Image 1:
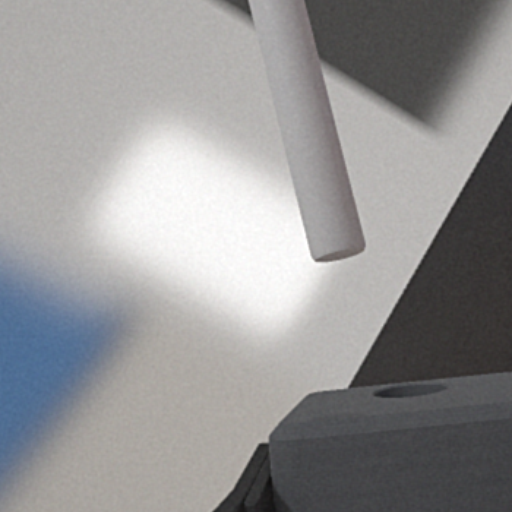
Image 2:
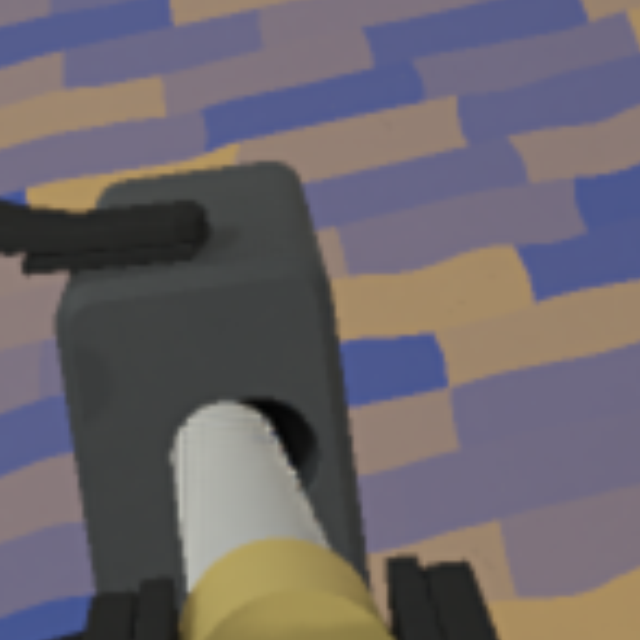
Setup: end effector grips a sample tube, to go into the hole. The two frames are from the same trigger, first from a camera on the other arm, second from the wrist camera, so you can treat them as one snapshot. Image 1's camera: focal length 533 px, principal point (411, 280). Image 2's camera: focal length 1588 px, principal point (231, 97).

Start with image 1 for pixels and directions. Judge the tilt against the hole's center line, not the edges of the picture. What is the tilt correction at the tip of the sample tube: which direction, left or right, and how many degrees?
Left, 9°
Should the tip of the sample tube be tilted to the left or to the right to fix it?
The tip should be tilted to the left.
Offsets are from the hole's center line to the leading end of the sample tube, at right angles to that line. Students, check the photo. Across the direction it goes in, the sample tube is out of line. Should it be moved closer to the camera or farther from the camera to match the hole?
Farther
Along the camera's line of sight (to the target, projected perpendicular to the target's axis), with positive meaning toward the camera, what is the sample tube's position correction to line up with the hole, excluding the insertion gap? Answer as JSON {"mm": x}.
{"mm": -2.1}
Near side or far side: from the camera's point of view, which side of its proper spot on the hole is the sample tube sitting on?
Near side
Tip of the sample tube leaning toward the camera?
Yes
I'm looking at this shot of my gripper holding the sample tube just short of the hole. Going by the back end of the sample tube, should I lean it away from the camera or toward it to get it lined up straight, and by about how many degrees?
Toward the camera, 5°
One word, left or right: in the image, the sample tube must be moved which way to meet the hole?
right
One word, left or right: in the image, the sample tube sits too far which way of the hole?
left
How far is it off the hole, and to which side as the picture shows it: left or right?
11.5 mm to the left
